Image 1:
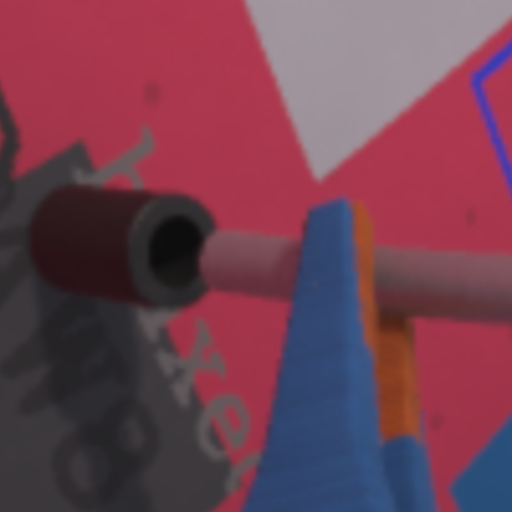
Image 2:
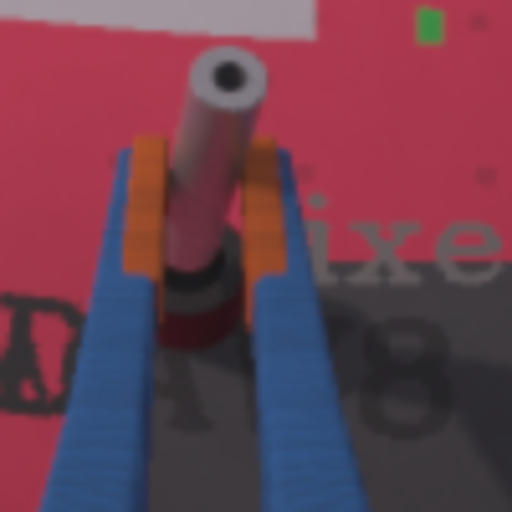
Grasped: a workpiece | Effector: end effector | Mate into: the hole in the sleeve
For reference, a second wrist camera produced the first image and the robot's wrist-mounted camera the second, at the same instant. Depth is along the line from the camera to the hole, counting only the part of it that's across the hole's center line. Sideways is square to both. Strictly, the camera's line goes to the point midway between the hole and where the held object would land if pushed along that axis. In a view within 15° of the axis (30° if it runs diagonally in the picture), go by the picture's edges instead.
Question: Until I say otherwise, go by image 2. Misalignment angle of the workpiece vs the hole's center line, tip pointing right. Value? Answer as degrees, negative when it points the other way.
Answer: -7

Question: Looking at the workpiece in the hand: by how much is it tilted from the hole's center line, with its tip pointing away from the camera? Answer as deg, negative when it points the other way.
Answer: -5

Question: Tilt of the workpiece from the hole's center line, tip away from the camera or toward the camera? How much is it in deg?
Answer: Toward, 5°

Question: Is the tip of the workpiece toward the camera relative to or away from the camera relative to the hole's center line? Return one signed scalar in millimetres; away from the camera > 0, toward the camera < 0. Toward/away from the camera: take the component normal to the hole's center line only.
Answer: -1
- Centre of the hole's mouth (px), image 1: [177, 252]
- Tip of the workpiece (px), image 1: [221, 260]
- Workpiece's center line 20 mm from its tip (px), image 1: [330, 274]
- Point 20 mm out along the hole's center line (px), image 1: [267, 262]
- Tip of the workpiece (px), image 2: [186, 242]
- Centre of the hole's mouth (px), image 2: [187, 259]
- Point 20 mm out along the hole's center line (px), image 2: [185, 220]
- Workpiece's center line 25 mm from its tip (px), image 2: [204, 174]
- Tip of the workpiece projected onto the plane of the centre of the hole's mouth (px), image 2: [187, 262]
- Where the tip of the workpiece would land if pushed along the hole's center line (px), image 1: [175, 254]

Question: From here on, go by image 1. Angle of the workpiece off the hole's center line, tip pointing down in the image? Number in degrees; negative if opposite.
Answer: -1
